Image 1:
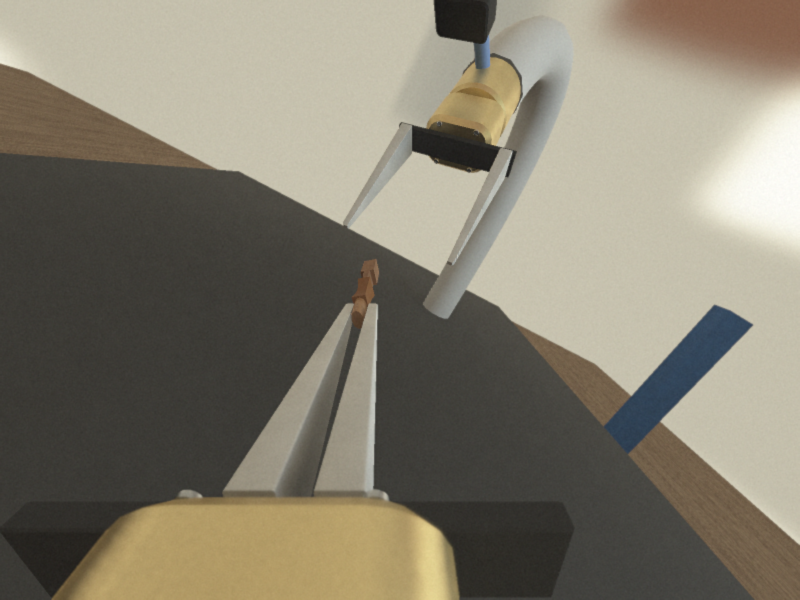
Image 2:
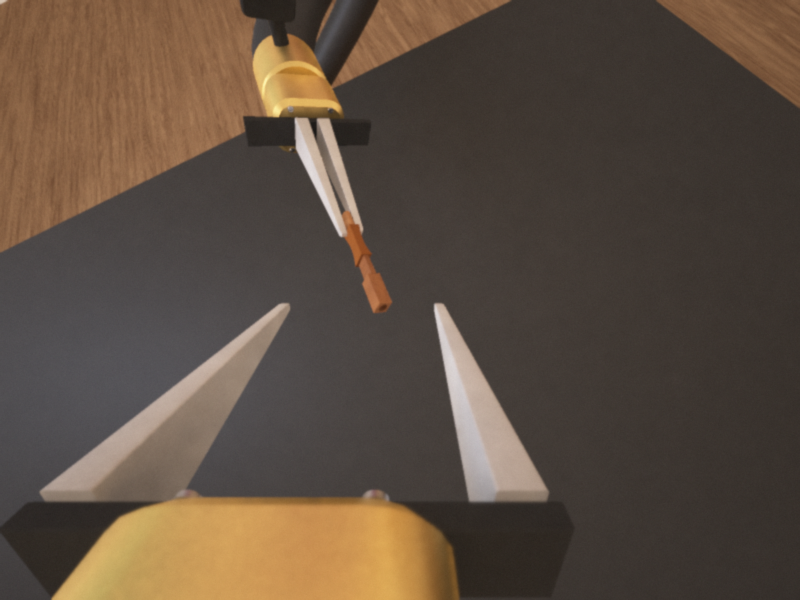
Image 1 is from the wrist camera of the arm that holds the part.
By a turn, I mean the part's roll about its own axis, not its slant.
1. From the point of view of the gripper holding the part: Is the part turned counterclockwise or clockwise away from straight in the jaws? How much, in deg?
counterclockwise, 11°
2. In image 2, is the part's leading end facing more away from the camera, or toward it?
toward
